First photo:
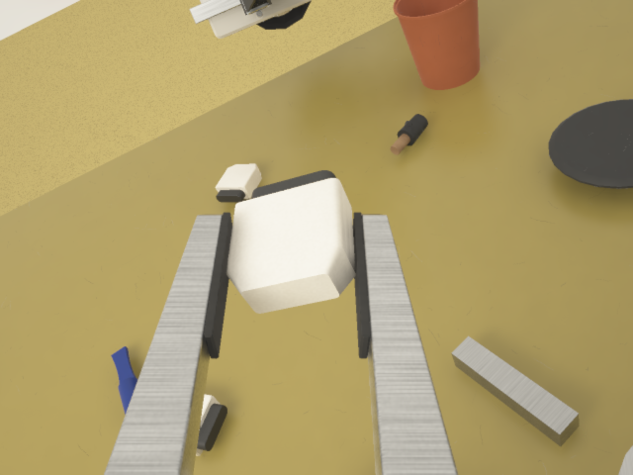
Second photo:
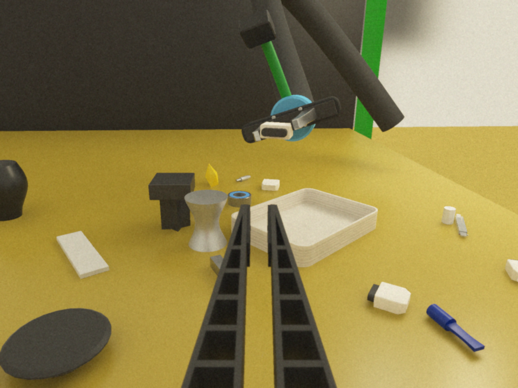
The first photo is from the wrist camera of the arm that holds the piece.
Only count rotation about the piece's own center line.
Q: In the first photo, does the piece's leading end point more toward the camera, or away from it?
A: away
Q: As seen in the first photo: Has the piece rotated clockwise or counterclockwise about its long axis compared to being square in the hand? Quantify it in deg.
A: 20 degrees counterclockwise
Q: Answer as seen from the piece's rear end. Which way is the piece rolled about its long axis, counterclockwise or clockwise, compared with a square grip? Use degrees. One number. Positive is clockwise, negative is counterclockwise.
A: -20
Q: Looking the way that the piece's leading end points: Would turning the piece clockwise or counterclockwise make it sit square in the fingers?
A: clockwise
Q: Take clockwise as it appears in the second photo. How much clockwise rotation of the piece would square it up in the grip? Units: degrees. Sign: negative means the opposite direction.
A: -20
